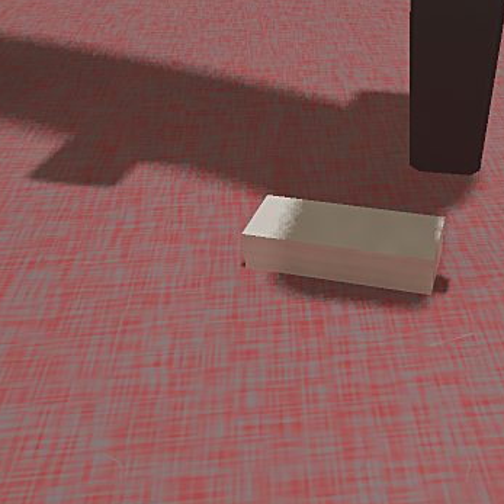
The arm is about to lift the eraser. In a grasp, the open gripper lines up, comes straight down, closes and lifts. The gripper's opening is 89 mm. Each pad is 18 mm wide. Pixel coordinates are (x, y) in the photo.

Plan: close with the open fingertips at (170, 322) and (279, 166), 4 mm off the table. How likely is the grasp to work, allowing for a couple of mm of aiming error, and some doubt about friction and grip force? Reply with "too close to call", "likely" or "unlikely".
too close to call
